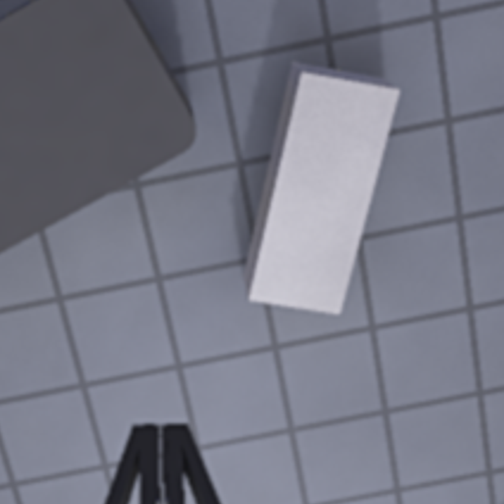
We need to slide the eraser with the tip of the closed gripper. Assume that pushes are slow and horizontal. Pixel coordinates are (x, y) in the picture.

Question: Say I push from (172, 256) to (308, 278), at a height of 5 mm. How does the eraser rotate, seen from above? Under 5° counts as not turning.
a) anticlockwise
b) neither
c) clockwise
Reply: a
